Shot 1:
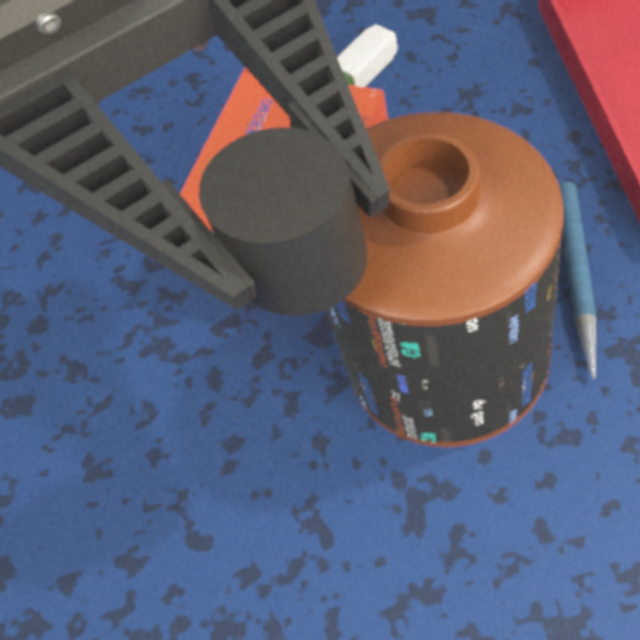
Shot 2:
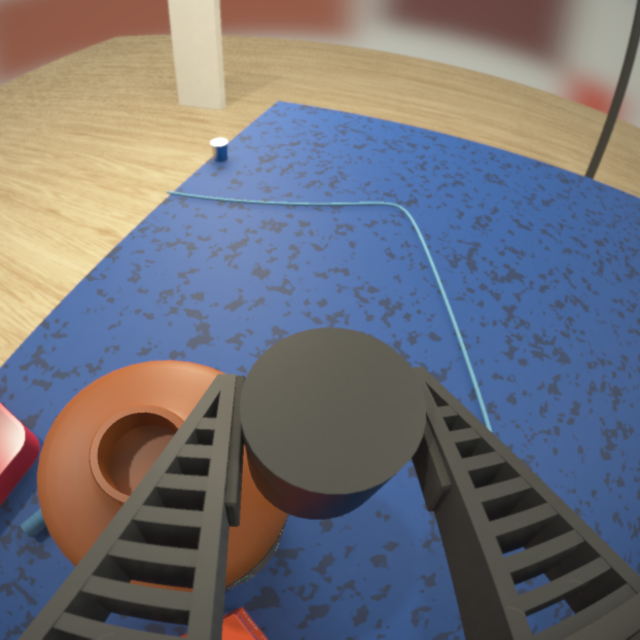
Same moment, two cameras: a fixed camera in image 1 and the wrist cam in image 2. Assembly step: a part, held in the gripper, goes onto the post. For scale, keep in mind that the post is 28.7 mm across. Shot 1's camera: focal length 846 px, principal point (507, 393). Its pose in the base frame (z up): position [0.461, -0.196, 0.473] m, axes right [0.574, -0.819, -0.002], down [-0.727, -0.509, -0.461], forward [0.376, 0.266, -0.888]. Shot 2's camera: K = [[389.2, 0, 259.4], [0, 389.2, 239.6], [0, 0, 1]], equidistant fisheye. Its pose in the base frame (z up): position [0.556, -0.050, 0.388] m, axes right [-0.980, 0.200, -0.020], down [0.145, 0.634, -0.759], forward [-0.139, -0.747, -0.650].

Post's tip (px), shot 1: (427, 170)
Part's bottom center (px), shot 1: (302, 261)
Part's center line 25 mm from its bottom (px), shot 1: (278, 196)
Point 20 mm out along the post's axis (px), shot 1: (420, 116)
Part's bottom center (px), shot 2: (318, 453)
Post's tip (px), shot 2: (140, 453)
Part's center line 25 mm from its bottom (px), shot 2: (332, 413)
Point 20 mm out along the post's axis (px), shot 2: (114, 422)
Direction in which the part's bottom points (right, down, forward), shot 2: [0.02, 0.76, 0.65]
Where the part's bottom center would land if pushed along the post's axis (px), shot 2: (318, 453)
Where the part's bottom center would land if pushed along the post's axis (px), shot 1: (302, 261)

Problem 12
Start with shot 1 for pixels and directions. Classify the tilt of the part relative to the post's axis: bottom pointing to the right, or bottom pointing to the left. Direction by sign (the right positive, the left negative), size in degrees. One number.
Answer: 0
